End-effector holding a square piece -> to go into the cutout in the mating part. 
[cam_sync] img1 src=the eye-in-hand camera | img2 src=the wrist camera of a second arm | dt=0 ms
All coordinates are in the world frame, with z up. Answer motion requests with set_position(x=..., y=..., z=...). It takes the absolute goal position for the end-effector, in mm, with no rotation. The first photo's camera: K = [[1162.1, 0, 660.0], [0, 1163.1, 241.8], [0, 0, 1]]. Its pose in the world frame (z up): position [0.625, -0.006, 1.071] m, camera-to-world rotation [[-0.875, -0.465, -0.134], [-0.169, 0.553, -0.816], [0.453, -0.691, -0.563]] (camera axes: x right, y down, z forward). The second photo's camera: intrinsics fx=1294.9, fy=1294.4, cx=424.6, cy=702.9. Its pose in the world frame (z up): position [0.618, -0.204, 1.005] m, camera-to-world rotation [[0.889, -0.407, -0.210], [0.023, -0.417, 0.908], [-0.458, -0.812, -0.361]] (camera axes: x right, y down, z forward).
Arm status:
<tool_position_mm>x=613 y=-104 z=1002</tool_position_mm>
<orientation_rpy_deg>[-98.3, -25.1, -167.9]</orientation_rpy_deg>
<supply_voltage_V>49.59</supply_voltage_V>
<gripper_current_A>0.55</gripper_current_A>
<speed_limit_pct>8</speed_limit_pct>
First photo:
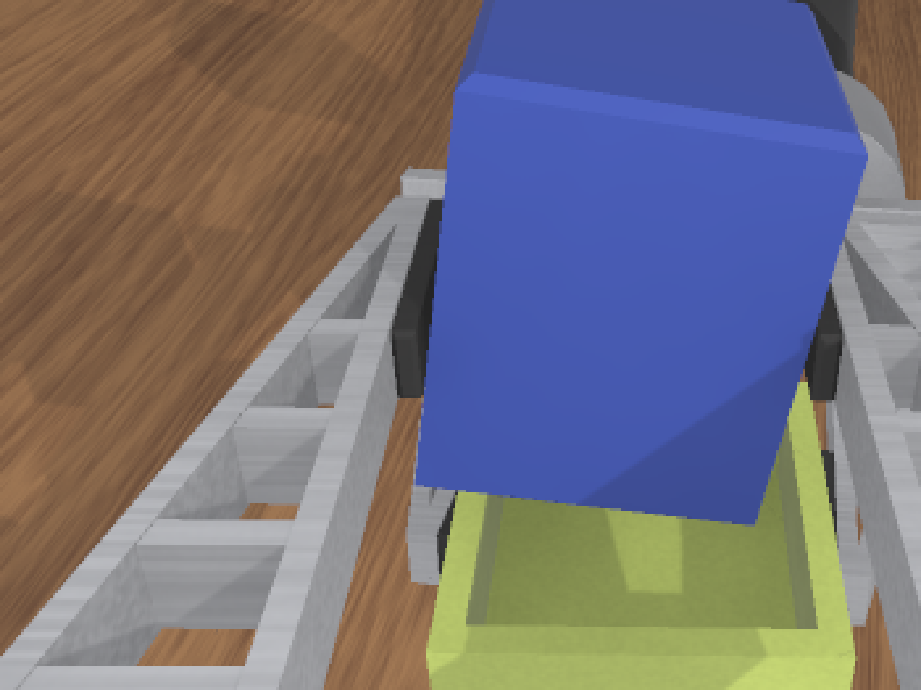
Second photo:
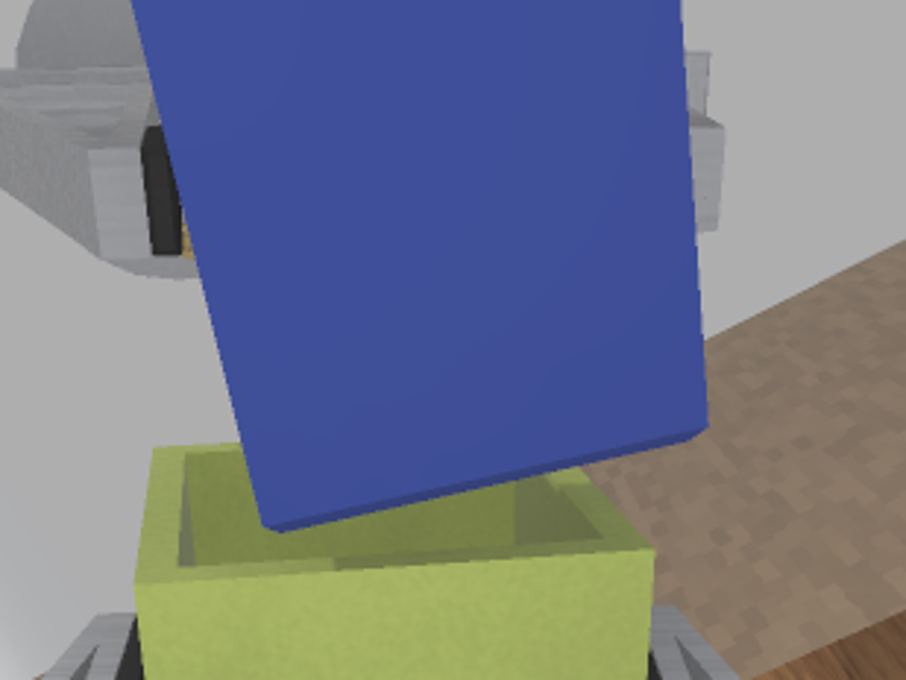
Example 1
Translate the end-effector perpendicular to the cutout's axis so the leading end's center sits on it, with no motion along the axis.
set_position(x=607, y=-98, z=1005)
